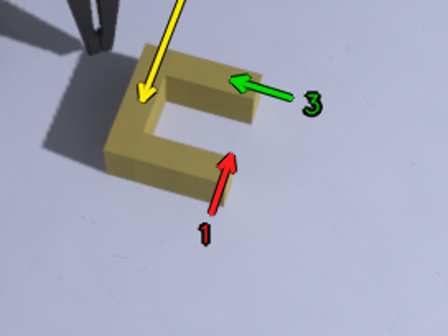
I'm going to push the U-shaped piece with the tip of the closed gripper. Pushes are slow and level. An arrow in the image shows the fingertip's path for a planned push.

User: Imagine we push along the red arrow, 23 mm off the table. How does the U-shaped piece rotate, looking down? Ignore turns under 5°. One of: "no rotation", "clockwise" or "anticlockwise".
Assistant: anticlockwise

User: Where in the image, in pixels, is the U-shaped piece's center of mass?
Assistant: (174, 121)

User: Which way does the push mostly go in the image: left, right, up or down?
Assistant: up

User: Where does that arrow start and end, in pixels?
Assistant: From (211, 212) to (230, 156)
